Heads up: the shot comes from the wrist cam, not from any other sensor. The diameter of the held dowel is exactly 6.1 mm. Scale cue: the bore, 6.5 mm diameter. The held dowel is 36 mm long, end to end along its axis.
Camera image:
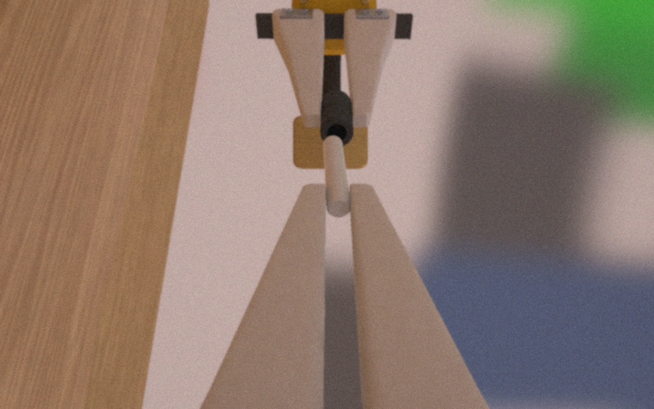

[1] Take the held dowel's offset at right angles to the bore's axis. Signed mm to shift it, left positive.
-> -1.4 mm
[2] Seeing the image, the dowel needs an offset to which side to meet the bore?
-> The right
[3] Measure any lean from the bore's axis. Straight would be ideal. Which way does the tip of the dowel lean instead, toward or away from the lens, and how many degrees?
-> Away from the lens, 3°
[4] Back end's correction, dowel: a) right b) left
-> b
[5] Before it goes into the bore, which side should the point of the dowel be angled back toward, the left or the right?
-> It should be angled back toward the right.
